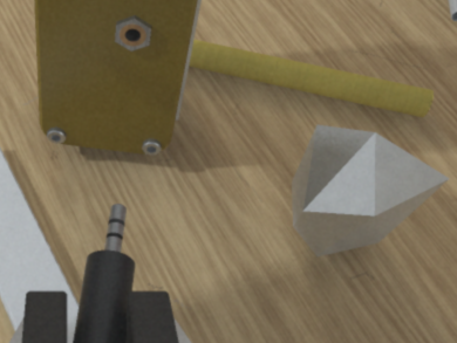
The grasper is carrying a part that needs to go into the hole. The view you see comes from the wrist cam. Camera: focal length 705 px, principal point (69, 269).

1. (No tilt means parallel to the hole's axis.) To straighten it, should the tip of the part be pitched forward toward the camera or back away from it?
The tip should be pitched back away from the camera.
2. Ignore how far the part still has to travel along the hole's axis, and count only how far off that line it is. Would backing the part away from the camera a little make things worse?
Yes
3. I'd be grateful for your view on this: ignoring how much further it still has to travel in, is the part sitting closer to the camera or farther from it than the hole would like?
farther
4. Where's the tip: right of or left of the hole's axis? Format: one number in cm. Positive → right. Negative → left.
0.29
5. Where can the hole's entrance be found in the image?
(132, 35)
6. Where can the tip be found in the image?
(119, 206)
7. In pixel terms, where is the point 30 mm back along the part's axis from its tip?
(100, 333)
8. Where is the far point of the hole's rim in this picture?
(131, 41)
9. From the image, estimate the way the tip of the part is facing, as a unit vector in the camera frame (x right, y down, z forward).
[0.15, -0.87, 0.47]
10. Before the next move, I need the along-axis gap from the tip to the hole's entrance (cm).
5.22 cm
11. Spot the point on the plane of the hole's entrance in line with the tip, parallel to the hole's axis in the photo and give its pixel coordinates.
(142, 44)
